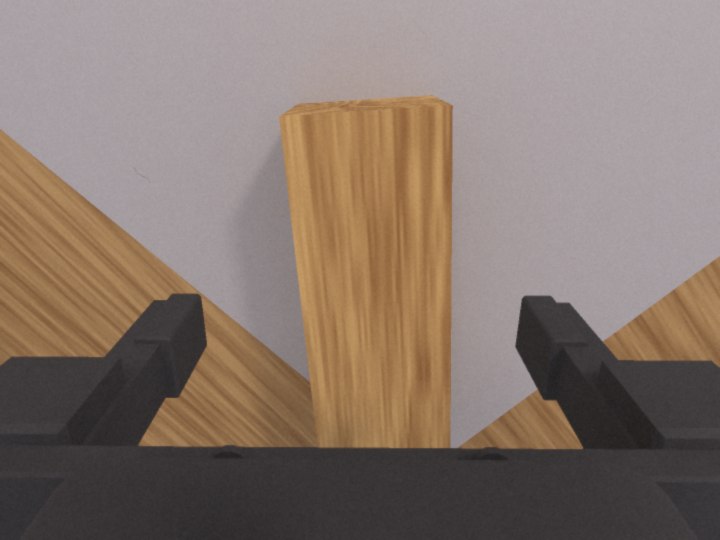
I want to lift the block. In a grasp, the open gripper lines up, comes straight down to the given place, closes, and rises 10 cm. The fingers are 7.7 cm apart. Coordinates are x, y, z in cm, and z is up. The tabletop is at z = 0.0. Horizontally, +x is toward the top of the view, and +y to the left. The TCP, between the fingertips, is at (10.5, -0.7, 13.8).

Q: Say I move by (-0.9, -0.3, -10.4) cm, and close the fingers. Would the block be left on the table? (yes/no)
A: no

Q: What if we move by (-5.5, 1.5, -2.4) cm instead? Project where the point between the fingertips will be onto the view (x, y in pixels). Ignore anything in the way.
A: (315, 434)

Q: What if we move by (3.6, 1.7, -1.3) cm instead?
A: (293, 164)

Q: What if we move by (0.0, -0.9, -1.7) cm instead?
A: (395, 292)

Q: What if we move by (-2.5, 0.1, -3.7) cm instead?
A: (359, 333)

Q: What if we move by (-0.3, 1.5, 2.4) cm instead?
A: (287, 388)

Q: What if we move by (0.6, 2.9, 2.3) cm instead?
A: (213, 347)

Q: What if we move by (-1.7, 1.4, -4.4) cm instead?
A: (319, 304)

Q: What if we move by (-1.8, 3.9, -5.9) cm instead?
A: (254, 290)
